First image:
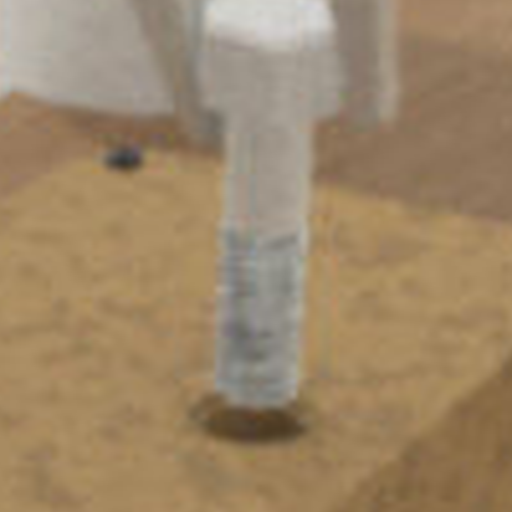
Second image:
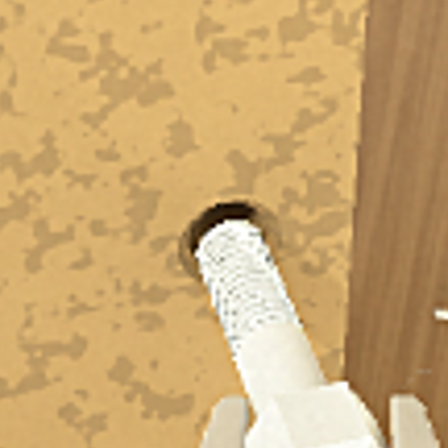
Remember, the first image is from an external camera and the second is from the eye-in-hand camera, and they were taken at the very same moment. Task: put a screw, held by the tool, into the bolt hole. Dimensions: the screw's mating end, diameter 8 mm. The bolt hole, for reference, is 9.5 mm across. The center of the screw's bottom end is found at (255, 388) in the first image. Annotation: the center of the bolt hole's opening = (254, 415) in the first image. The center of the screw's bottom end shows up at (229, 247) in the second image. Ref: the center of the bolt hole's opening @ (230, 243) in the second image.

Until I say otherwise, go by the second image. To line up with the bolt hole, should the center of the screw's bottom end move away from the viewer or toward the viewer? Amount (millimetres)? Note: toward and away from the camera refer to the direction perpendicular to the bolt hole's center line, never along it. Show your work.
The second image: leading end at (229, 247), bolt hole at (230, 243)
The first image: leading end at (255, 388), bolt hole at (254, 415)
Let g be the gap along the axis, d the offset away from the second image's camera, and s the offset to the right in the second image
s ≈ -0.3 mm
In the second image it looks 0.3 mm out along the axis: 0.63 g + 0.78 d = 0.3
In the first image it looks 2.5 mm out along the axis: 0.9 g - 0.42 d - 0.09 s = 2.5
Solving: g = 2.1 mm, d = -1.3 mm
Final answer: Away, 1.3 mm

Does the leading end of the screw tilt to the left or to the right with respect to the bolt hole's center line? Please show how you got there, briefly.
Leading end at (229, 247)
20 mm back along its center line: (278, 367)
If it were straight, that would be at (268, 365)
The difference has a component of 8.5 px to the right
At about 9.83 px/mm, that's 8.5 / 9.83 = 0.9 mm
Its rear end leans asin(0.9 / 20) = 3° that way, so its leading end points to the left
Final answer: Left

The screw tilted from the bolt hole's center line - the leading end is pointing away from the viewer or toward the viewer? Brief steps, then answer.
Leading end at (229, 247)
20 mm back along its center line: (278, 367)
If it were straight, that would be at (268, 365)
The difference has a component of 4.7 px away from the viewer
At about 7.25 px/mm, that's 4.7 / 7.25 = 0.6 mm
Its rear end leans asin(0.6 / 20) = 2° that way, so its leading end points toward the viewer
Final answer: Toward
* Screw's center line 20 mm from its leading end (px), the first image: (266, 192)
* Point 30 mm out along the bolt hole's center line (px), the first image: (259, 112)
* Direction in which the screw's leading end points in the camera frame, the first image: [-0.07, 0.92, 0.39]
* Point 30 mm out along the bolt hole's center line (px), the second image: (293, 430)
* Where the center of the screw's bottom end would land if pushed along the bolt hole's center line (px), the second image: (225, 236)
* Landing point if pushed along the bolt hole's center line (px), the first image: (255, 409)

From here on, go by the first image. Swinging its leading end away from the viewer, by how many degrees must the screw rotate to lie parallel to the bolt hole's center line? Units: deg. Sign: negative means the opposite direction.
-2

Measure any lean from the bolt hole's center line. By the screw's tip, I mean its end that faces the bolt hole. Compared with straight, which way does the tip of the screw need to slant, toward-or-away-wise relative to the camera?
Toward the camera
